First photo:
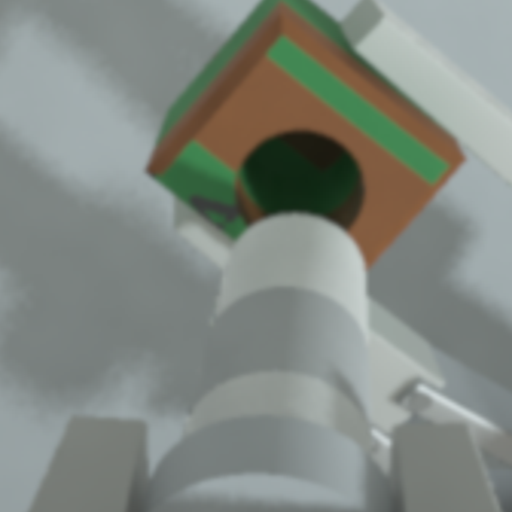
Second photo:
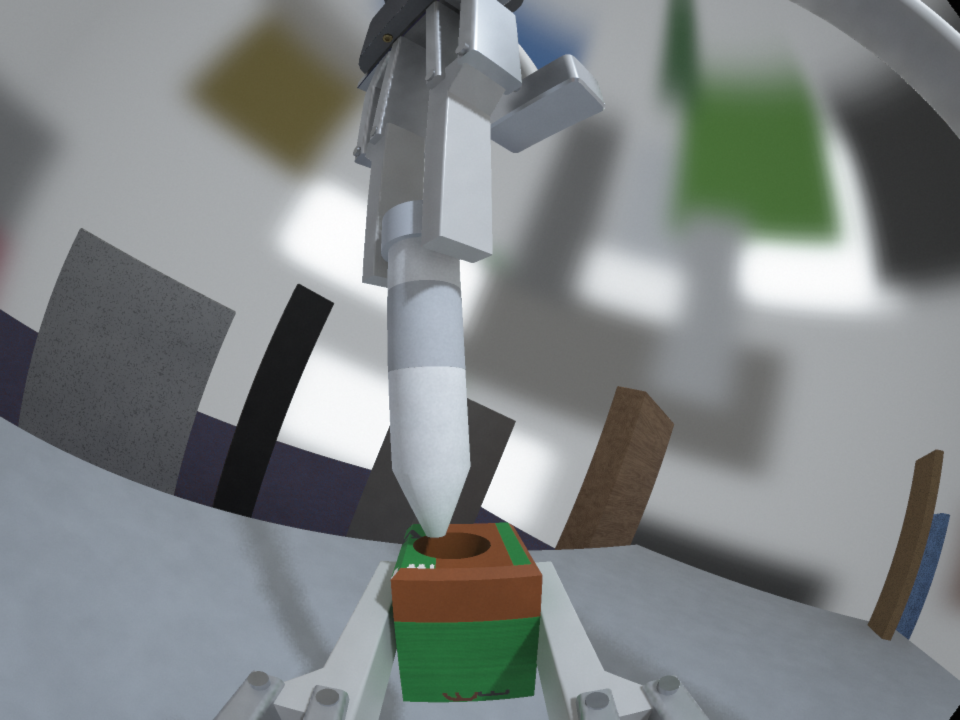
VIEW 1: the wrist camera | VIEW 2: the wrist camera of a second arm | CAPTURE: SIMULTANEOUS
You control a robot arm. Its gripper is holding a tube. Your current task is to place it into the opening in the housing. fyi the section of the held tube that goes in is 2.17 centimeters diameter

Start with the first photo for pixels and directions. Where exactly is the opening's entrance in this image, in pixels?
x=299, y=191
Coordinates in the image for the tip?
x=299, y=231
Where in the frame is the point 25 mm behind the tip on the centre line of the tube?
x=293, y=292
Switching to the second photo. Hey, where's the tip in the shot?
x=435, y=534
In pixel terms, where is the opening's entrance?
x=451, y=544
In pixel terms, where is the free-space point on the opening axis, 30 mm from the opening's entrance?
x=450, y=445
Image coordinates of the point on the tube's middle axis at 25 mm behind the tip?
x=430, y=448
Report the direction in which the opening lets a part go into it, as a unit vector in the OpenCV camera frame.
[0.01, 0.99, -0.13]
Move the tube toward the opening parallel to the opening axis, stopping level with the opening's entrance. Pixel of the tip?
x=436, y=549
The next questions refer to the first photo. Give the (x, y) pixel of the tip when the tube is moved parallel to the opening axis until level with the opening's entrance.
x=299, y=222
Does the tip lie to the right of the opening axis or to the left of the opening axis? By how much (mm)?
0.2 mm left
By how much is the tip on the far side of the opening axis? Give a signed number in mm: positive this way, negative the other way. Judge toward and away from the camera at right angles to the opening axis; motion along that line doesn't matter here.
5.8
